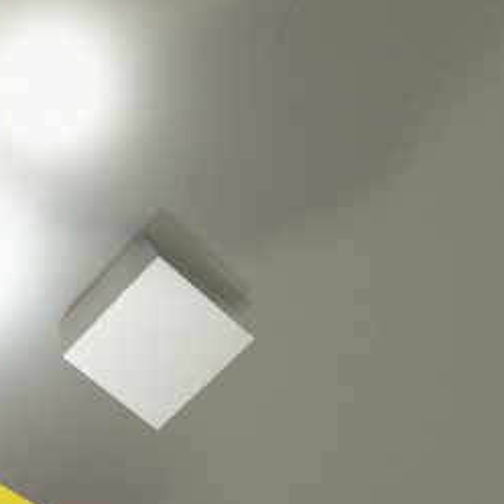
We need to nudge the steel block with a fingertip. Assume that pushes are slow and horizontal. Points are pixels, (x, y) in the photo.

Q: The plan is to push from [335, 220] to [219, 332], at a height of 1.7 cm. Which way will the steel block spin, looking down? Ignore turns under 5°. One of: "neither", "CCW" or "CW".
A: CW
